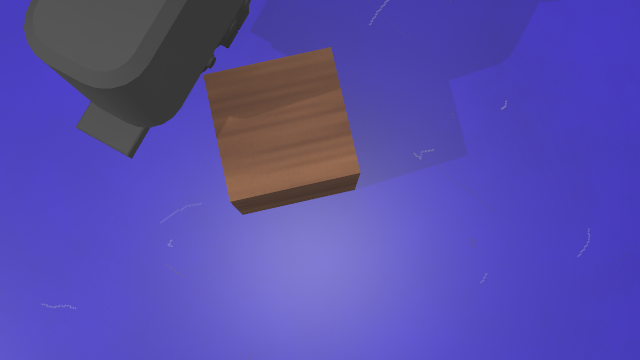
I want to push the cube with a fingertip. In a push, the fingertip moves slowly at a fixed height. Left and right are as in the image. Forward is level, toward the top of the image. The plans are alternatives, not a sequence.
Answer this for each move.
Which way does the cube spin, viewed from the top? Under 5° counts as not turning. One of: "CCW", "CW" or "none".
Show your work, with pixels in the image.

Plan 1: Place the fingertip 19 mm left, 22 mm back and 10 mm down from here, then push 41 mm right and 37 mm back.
Center of mass: (284, 136)
Path: (175, 84) to (279, 178)
Looking along the push, its line passes 12 mm right of the center of mass.
Pushing on the right turns it counterclockwise.
Answer: CCW

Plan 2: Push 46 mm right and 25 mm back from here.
Center of mass: (284, 136)
Path: (222, 22) to (343, 86)
Looking along the push, its line passes 28 mm left of the center of mass.
Pushing on the left turns it clockwise.
Answer: CW

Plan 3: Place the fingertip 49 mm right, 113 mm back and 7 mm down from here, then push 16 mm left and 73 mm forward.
Center of mass: (284, 136)
Path: (352, 321) to (308, 128)
Looking along the push, its line passes 10 mm right of the center of mass.
Pushing on the right turns it counterclockwise.
Answer: CCW
